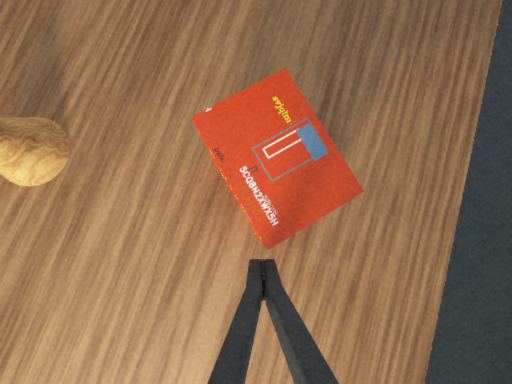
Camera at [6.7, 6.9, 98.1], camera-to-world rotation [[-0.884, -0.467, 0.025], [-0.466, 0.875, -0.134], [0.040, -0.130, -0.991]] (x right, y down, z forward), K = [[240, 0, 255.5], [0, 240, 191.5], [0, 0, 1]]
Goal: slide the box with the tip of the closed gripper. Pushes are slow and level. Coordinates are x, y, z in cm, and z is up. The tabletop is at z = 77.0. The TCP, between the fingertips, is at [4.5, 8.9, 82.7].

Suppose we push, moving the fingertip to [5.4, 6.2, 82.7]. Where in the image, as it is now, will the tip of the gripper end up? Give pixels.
[269, 224]

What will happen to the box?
It slides along with almost no turn.
